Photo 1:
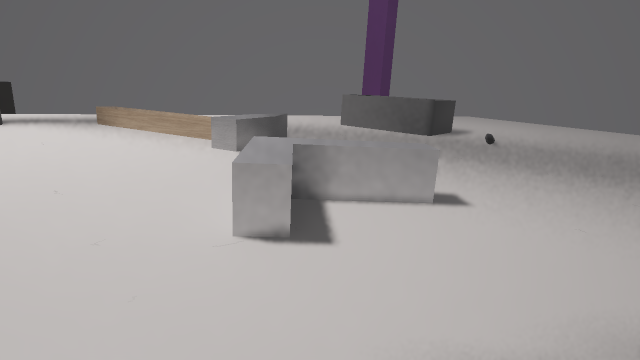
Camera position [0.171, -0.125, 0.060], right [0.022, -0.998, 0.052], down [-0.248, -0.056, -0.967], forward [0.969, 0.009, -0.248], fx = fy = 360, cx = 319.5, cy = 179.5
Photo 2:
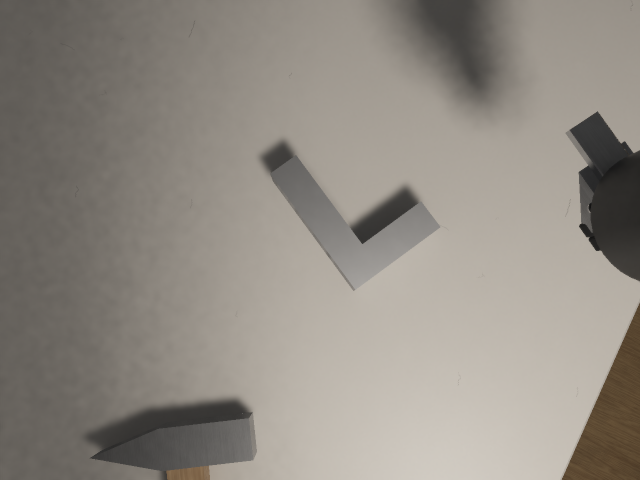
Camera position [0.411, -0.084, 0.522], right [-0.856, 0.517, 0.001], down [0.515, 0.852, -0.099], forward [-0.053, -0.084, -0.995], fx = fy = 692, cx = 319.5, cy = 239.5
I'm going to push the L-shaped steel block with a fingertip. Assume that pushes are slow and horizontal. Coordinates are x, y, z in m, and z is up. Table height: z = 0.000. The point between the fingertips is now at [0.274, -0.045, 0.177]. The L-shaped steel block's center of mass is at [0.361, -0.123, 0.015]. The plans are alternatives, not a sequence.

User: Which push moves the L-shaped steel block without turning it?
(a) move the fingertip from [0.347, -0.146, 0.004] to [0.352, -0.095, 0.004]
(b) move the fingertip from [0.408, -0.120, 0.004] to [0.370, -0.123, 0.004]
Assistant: (b)
